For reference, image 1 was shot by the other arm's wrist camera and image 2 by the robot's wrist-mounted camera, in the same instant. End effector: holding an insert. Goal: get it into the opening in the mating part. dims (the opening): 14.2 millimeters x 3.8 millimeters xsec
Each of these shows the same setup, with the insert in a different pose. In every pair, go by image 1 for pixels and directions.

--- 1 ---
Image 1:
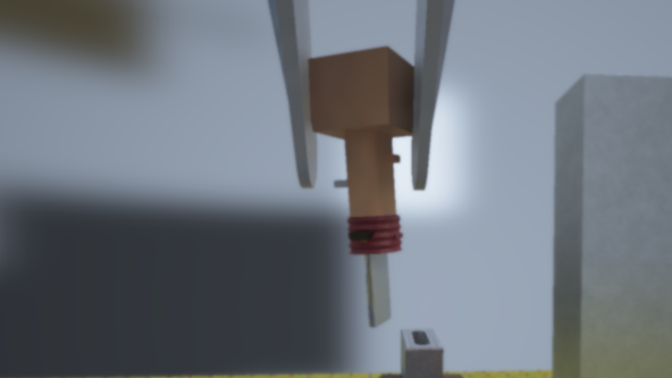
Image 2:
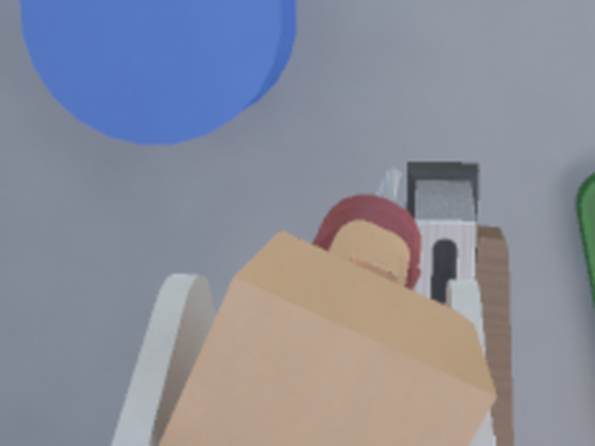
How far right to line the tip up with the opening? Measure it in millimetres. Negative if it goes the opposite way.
11
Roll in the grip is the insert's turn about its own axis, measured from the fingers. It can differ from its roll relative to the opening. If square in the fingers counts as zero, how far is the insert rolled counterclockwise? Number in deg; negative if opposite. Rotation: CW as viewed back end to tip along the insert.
-24
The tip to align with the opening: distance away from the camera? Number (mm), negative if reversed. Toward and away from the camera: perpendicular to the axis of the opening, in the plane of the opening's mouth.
-12
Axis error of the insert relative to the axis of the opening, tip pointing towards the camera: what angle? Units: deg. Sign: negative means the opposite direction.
0
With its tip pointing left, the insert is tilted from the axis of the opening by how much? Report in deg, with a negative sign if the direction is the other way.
-3
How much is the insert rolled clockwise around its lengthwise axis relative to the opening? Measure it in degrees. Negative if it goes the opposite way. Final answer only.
24
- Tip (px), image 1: (380, 322)
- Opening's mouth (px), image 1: (420, 337)
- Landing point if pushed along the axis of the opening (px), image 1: (380, 326)

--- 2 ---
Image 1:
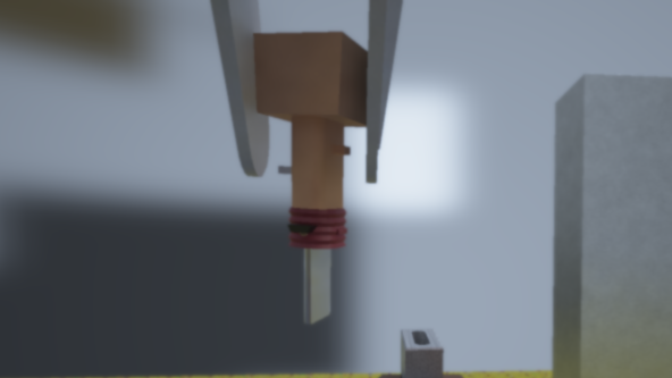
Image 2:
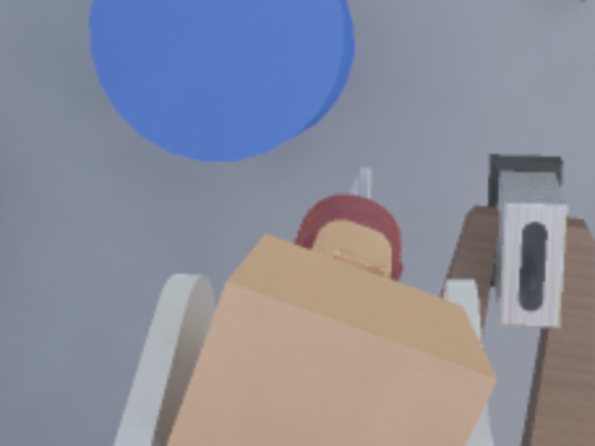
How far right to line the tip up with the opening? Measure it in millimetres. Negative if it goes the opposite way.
27
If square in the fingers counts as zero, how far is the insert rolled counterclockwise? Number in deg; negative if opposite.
-20
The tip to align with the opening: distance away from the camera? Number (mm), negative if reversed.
-10
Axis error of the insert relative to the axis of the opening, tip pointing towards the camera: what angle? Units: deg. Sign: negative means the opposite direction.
-3
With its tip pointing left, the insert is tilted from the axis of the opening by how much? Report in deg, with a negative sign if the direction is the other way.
3
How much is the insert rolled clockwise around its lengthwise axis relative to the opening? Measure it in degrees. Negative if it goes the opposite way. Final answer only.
20
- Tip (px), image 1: (317, 318)
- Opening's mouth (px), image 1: (420, 337)
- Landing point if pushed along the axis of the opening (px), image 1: (318, 330)
